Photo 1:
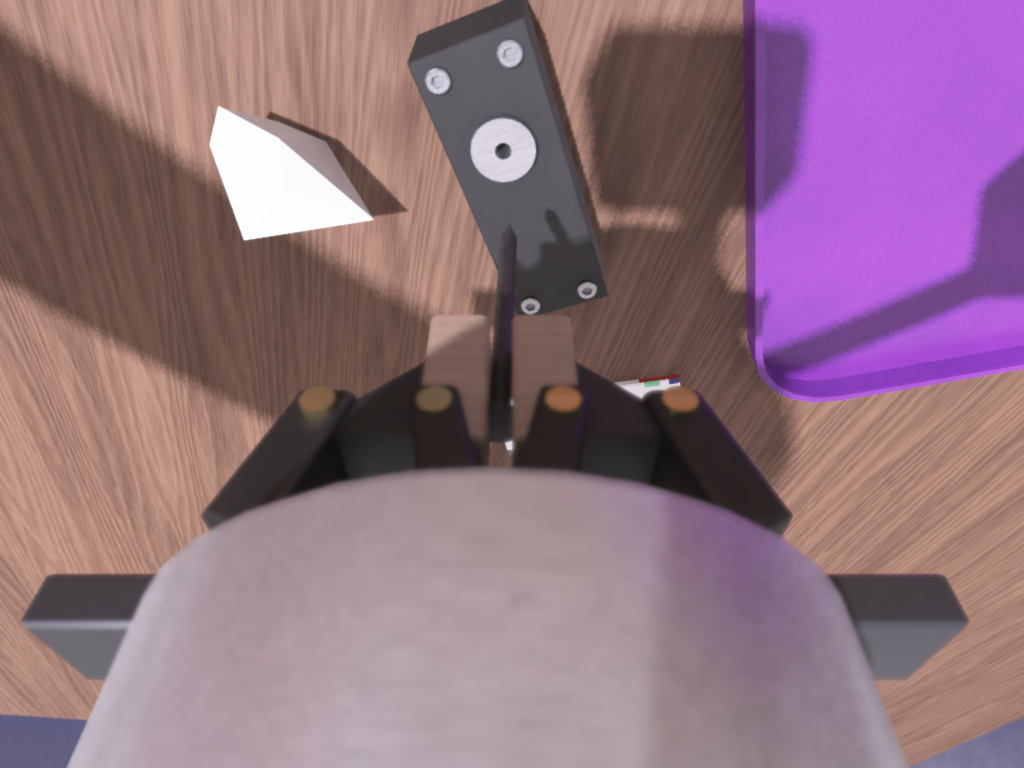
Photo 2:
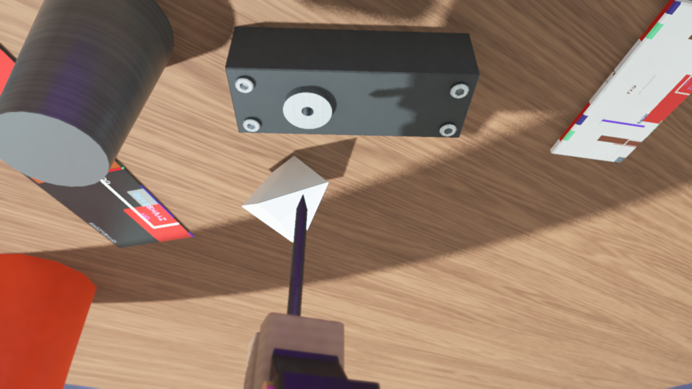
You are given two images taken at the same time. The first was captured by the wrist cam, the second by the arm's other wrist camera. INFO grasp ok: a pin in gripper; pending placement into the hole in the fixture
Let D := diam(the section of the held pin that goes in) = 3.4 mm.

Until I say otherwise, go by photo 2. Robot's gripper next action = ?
Shift the pin 1.6 mm farther from the camera. Then slide it straight in.
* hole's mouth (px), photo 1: (503, 151)
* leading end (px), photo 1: (509, 225)
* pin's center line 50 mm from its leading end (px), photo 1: (500, 397)
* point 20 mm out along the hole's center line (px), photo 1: (502, 189)
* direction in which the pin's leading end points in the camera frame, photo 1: [0.02, -0.70, 0.72]
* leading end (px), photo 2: (303, 194)
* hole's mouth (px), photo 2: (307, 111)
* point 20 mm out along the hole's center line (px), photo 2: (304, 156)
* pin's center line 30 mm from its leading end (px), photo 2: (295, 292)
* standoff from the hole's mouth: 35.8 mm
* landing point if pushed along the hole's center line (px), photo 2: (309, 108)
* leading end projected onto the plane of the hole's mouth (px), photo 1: (509, 151)

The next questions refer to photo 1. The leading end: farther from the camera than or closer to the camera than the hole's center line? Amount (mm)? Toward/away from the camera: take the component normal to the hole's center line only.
0.0 mm

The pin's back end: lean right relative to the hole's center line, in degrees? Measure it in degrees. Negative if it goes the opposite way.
-1
